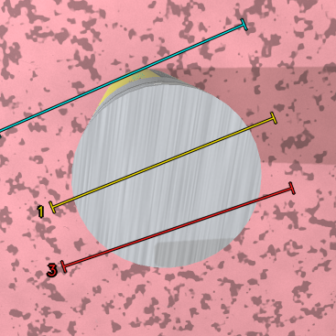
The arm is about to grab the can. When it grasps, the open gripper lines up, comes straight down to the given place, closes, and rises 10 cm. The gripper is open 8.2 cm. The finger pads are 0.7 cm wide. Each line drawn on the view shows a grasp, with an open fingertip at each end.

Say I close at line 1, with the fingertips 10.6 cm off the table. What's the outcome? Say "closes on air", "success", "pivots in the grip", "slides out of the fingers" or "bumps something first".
success
